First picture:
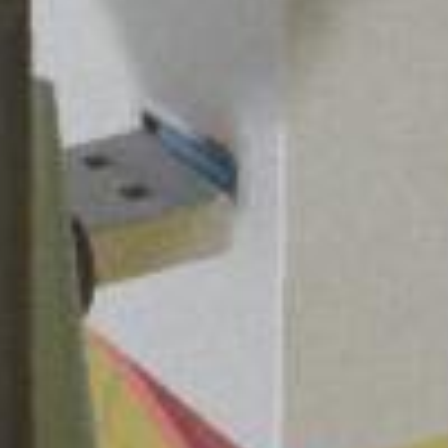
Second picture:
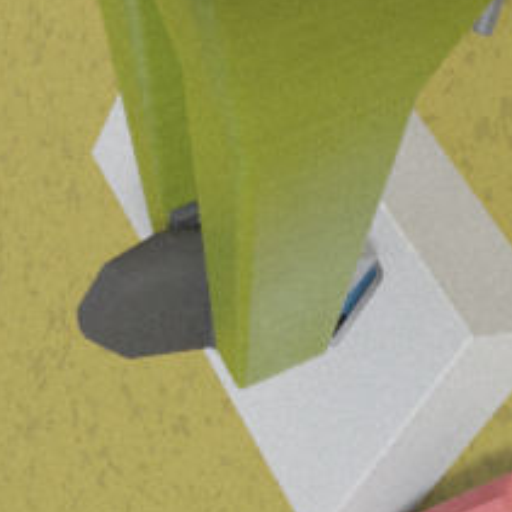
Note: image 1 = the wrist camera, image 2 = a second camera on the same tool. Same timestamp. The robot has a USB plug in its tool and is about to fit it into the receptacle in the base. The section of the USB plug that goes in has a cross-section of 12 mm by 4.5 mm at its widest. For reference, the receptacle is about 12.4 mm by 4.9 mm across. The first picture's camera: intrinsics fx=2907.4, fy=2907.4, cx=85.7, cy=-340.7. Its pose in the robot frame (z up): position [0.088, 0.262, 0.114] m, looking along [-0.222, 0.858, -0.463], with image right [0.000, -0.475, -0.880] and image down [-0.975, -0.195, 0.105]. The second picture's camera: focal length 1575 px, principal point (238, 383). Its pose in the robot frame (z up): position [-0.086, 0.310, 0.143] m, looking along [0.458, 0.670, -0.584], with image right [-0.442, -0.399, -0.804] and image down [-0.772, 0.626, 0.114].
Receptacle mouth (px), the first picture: (183, 167)
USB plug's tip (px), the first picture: (186, 188)
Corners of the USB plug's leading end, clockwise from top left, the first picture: (143, 125), (233, 193), (232, 253), (142, 183)
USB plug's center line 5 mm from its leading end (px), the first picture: (124, 204)
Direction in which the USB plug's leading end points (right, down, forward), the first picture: [0.87, -0.14, 0.47]
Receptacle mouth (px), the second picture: (345, 292)
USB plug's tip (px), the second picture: (346, 273)
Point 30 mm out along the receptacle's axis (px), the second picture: (144, 313)
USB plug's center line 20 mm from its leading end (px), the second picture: (218, 288)
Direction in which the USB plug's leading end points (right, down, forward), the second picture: [0.78, -0.13, 0.61]
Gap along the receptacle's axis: 1.8 mm
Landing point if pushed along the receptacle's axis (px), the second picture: (358, 272)
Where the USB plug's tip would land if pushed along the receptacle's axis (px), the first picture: (209, 183)
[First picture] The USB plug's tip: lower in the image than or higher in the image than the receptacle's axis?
Lower
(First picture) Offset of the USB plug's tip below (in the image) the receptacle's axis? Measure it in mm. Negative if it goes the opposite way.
1.5
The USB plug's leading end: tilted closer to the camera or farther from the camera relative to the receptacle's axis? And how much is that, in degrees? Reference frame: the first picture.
0.2° farther
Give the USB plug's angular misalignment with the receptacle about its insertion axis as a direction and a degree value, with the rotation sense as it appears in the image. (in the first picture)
clockwise 3.4 deg
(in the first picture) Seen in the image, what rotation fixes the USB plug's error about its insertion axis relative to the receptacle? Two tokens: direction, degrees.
anticlockwise 3.4
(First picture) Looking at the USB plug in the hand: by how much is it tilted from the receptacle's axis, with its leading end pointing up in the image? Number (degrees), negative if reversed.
2.1
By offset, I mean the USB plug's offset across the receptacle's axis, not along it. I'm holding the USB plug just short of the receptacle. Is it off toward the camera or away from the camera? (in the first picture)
It's off toward the camera.
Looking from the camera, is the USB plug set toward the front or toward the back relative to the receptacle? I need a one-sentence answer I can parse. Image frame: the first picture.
It is set toward the front.
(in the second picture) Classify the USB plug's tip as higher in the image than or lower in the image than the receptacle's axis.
Higher
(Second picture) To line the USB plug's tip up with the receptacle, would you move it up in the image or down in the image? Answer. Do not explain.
Down
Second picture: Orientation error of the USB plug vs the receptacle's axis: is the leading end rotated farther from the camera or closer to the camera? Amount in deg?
2.0° farther
